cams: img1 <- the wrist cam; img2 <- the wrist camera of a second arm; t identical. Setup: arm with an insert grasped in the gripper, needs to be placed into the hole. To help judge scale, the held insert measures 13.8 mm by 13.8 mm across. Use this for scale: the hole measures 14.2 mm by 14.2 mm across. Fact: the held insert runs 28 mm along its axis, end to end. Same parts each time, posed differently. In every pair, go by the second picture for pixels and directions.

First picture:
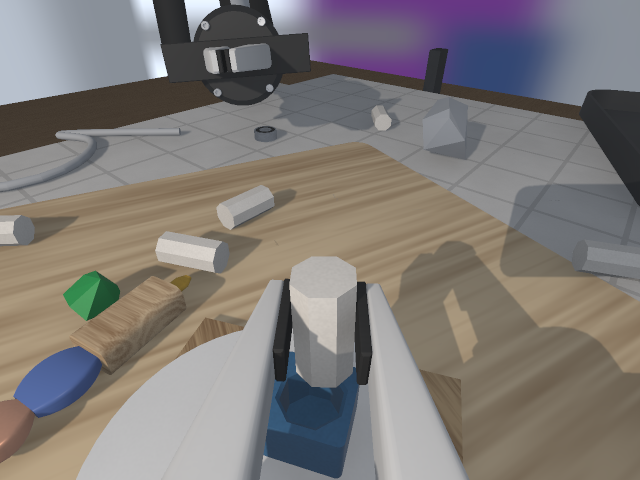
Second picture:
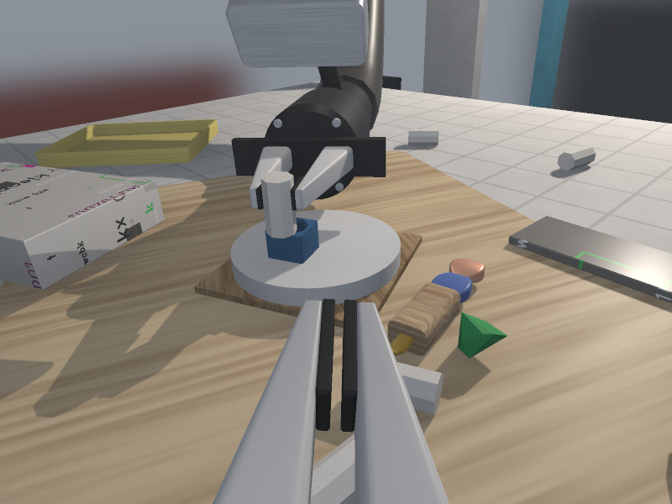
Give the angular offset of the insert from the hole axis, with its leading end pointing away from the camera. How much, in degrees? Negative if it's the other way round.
3
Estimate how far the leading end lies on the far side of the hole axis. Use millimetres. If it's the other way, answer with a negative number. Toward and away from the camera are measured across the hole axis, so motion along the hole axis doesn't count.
-7
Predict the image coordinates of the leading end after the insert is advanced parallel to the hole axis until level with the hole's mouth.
[281, 232]

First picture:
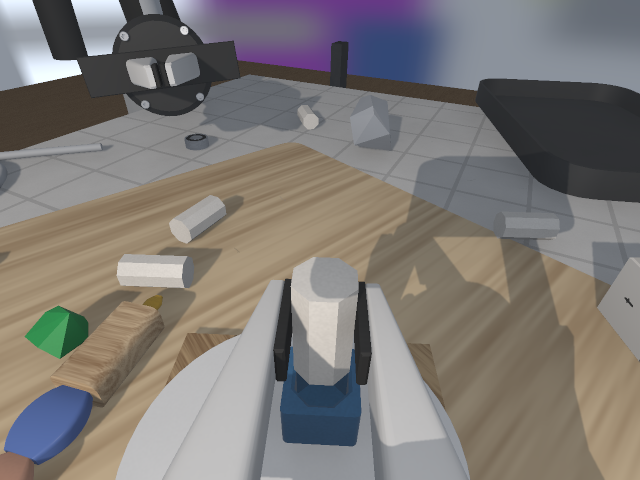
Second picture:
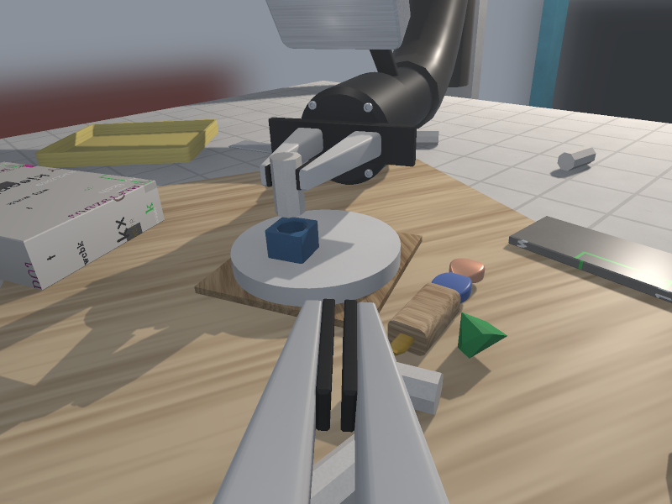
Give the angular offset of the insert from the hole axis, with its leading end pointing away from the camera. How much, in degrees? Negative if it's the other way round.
0
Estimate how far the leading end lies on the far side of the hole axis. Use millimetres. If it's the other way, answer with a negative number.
0
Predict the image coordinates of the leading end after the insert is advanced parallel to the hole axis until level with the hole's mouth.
[291, 226]

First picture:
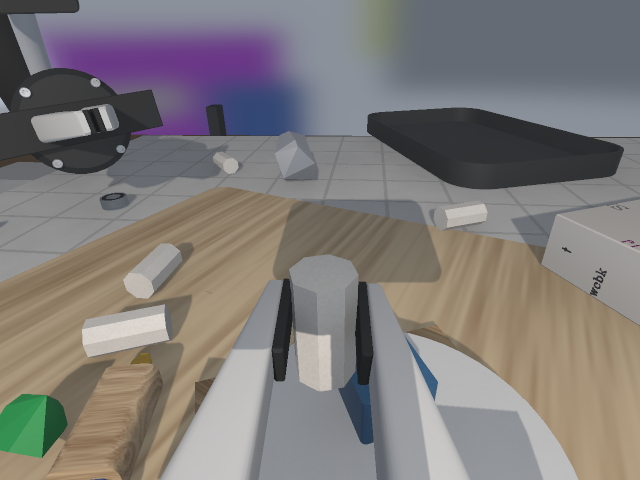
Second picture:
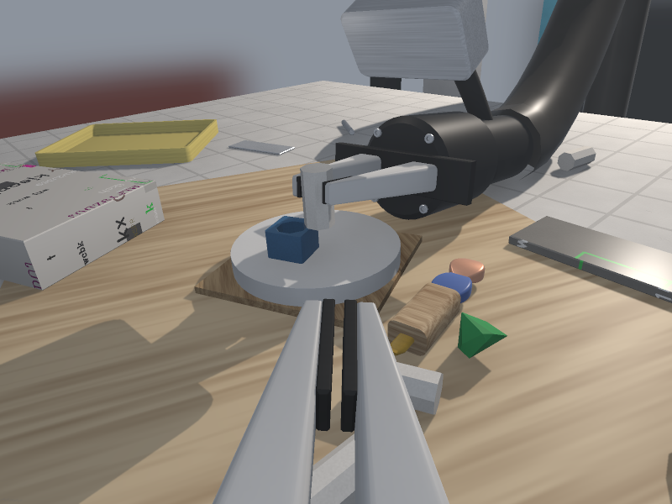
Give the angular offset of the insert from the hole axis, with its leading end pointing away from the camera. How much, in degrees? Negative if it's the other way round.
0
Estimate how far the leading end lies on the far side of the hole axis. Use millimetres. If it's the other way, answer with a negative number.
-8
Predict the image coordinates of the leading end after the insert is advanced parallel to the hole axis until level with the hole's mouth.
[320, 230]

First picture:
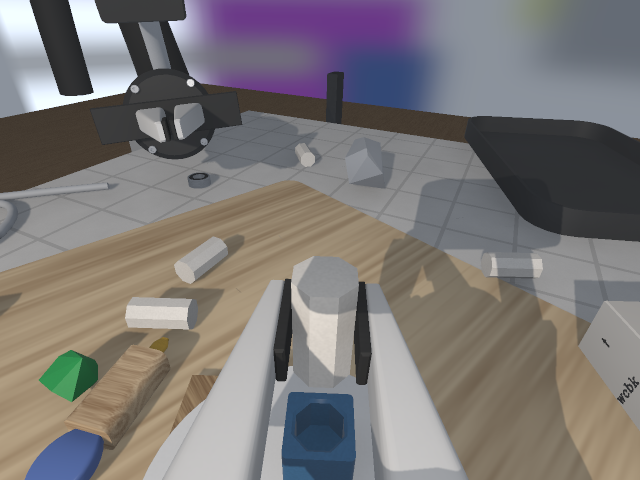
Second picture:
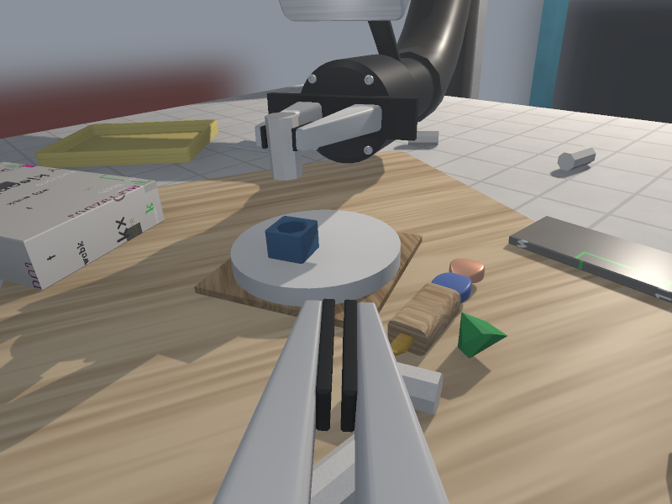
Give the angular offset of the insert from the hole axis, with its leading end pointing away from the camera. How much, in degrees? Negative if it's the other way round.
0
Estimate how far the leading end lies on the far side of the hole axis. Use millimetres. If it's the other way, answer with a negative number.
0
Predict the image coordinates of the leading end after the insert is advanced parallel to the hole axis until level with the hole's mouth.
[291, 225]

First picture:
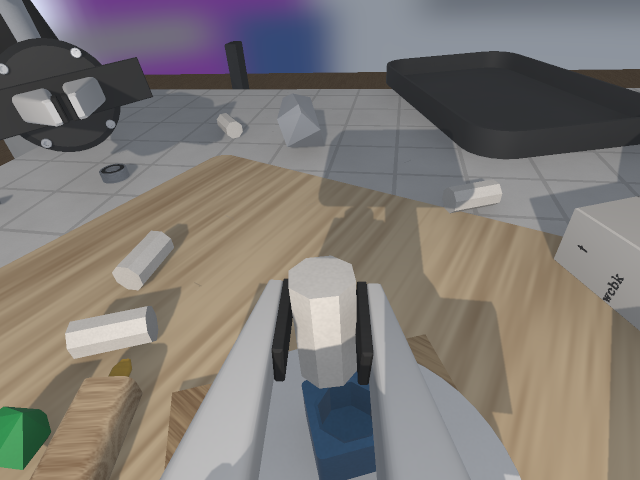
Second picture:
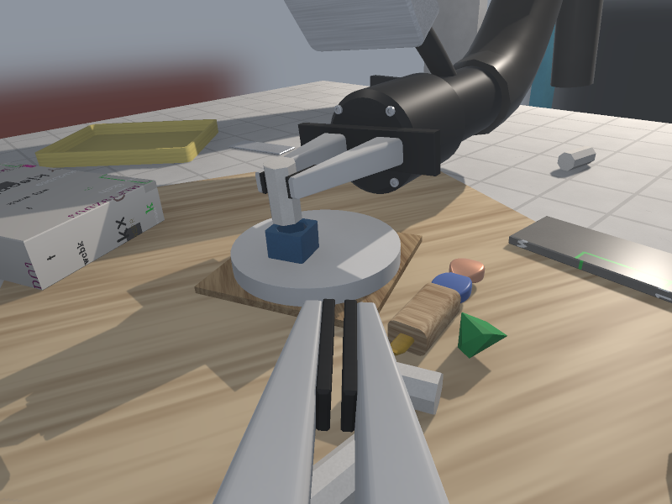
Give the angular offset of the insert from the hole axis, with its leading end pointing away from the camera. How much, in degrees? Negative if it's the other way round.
3
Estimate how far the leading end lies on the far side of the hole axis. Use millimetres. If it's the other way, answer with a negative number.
-8
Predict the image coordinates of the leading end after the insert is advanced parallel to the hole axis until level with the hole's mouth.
[288, 233]

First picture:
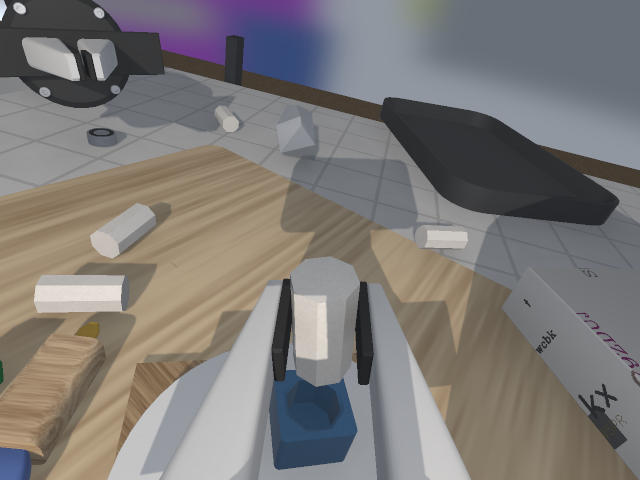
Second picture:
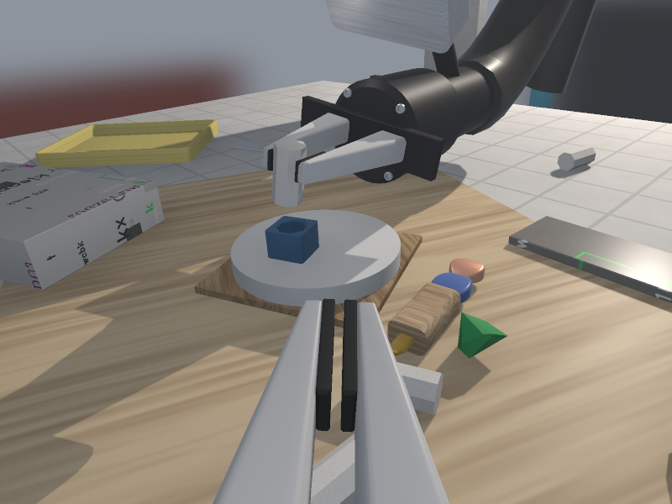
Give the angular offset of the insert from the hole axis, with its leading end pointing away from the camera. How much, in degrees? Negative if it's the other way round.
6
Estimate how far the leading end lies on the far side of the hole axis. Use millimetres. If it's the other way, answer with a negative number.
-2
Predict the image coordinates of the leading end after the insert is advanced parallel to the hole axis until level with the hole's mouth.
[289, 227]
